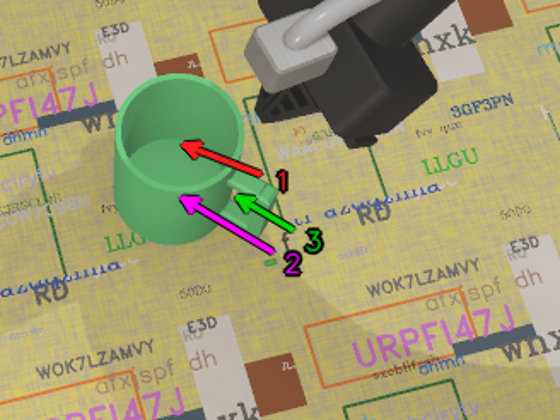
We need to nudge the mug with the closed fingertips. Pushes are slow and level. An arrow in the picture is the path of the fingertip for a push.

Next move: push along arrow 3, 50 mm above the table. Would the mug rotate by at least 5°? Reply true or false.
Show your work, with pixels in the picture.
The push goes from (292, 229) to (238, 197).
In the picture, it goes mostly left.
The center of mass is at (183, 171). Projected to the push's height, it's at (184, 165).
The push's line passes through the center of mass.
Pushing left, through the center of mass, slides it with almost no turn.
Answer: false
